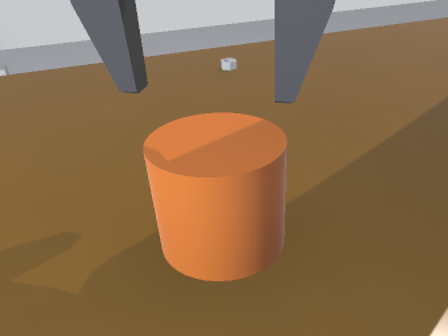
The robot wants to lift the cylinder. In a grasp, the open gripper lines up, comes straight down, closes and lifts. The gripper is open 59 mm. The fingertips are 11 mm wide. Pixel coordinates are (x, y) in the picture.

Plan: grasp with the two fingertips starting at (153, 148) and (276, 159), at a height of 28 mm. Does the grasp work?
No
